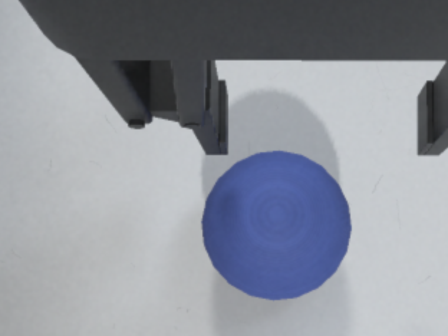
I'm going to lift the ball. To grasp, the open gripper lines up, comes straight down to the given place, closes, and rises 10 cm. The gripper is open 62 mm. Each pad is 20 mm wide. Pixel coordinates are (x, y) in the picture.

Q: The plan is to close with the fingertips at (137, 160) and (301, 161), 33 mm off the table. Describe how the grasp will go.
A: A finger hits the ball on the way in.
